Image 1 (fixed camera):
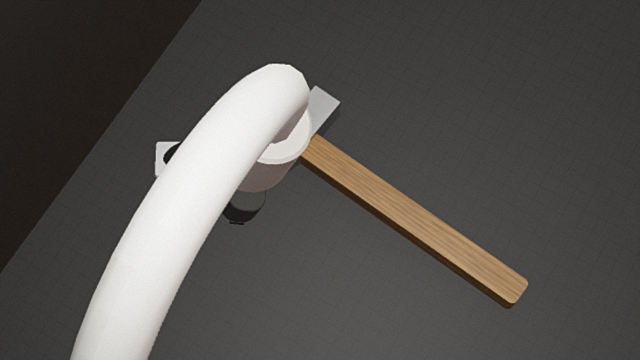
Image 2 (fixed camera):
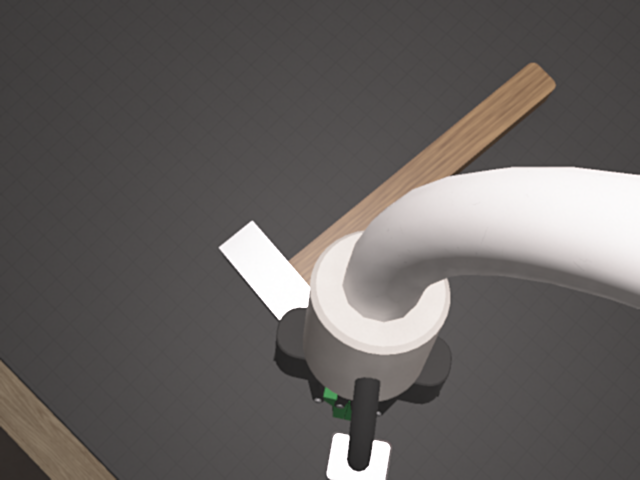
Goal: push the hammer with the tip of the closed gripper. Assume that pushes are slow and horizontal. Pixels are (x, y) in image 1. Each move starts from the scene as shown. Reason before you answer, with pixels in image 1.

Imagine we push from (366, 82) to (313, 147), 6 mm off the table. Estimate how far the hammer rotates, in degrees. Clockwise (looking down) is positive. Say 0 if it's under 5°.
Center of mass: (311, 145)
The line of the push goes through the center of mass.
That leaves almost no lever to turn it.
Answer: 0

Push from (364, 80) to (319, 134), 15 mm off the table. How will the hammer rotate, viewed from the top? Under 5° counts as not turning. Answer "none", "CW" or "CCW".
Center of mass: (311, 145)
Looking along the push, its line passes 1 mm right of the center of mass.
That leaves almost no lever to turn it.
Answer: none

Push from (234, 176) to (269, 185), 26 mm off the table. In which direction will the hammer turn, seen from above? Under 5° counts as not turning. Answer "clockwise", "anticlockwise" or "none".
Center of mass: (311, 145)
Looking along the push, its line passes 55 mm right of the center of mass.
Pushing on the right turns it counterclockwise.
Answer: anticlockwise

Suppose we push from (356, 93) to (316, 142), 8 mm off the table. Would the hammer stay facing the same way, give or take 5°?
Center of mass: (311, 145)
The line of the push goes through the center of mass.
That leaves almost no lever to turn it.
Answer: Yes
